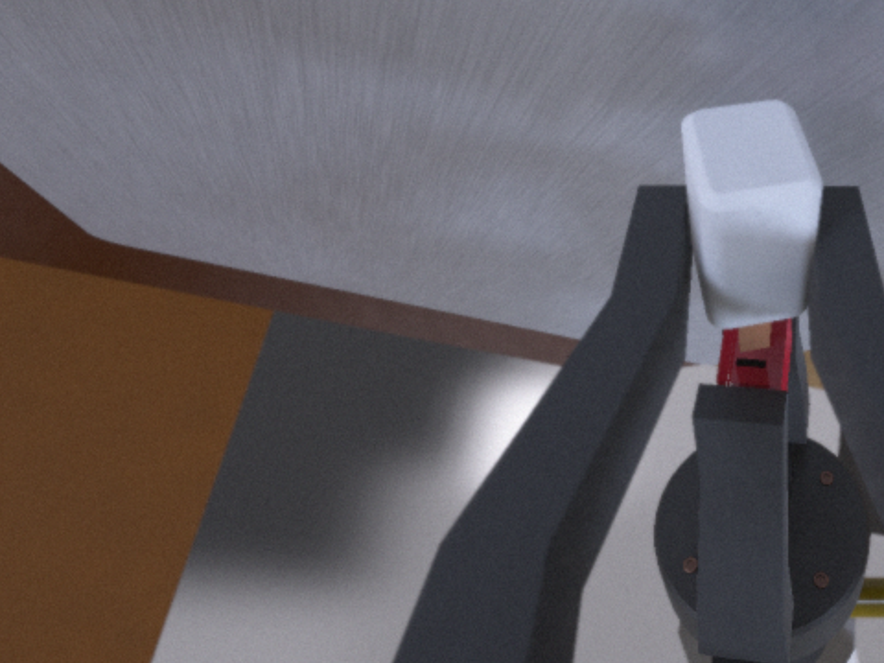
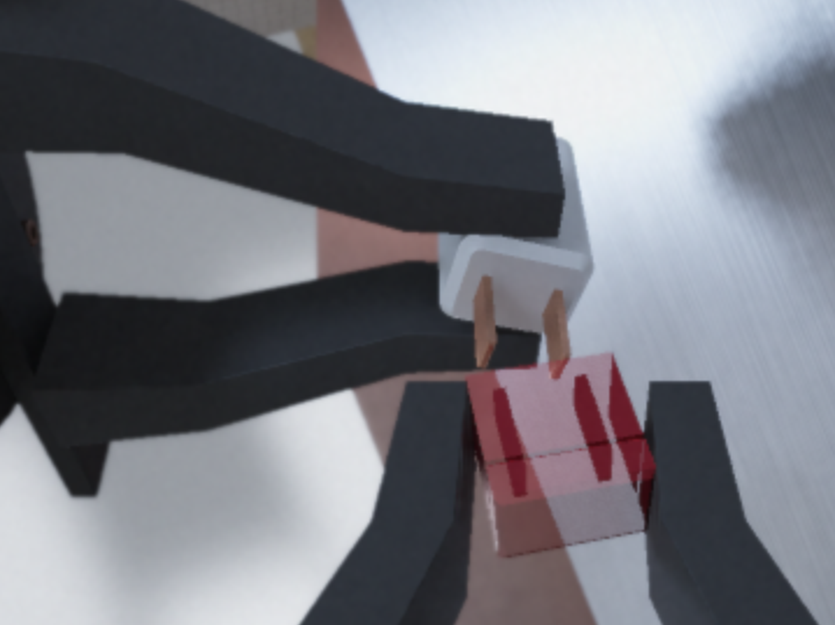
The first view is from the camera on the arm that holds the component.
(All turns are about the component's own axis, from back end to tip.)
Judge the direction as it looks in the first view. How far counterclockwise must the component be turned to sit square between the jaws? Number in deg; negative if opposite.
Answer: -12
